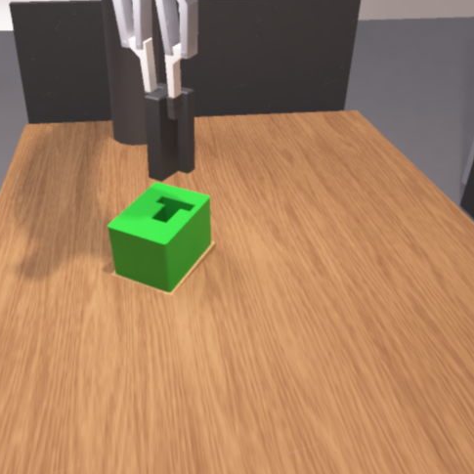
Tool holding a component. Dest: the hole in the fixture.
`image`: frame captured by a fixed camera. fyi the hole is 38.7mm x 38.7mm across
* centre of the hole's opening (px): [168, 209]
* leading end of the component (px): [167, 173]
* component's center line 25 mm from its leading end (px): [166, 148]
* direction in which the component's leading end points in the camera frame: [0.01, 0.84, 0.54]
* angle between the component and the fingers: 7 degrees
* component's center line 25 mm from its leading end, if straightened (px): [165, 149]
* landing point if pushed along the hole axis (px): [170, 209]
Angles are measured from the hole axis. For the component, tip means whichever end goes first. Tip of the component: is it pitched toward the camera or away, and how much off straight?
Toward, 4°
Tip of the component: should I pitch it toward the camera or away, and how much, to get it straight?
Away, 4°
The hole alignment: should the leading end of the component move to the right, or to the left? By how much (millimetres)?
left, 1.4 mm
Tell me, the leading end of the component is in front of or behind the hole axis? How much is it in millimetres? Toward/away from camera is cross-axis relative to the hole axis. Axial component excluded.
behind, 0.3 mm
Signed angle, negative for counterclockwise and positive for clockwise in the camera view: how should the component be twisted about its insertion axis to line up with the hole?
-5°
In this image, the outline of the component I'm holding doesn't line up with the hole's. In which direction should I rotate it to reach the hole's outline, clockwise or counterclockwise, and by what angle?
Counterclockwise, 5°.
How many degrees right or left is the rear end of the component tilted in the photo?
3° right.
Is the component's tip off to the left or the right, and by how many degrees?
The left, 3°
